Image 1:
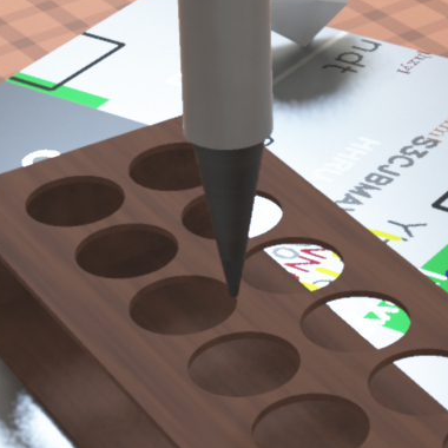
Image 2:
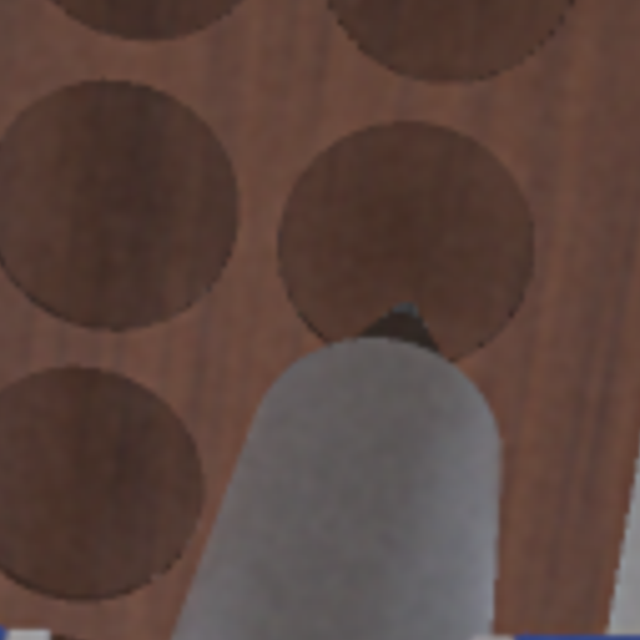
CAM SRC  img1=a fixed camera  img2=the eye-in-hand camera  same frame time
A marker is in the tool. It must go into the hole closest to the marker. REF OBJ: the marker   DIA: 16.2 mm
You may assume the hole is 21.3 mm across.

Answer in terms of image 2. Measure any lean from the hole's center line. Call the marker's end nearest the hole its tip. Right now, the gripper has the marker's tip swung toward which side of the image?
Right

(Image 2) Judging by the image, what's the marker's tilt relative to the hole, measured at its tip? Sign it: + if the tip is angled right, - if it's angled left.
4°

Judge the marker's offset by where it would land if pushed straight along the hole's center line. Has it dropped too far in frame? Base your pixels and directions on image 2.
Yes

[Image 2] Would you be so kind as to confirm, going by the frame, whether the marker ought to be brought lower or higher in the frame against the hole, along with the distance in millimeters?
Higher, 1.4 mm
